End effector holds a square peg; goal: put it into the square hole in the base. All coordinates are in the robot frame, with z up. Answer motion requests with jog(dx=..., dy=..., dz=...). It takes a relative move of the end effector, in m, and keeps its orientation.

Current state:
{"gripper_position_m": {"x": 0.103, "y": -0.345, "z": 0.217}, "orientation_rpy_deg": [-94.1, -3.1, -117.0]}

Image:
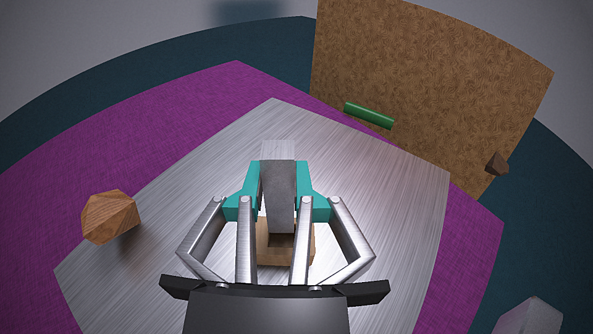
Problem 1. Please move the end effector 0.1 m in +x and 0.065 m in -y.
jog(dx=0.100, dy=-0.065, dz=0.000)
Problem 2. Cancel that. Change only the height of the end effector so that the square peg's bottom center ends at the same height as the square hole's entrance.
jog(dx=0.000, dy=0.000, dz=-0.010)
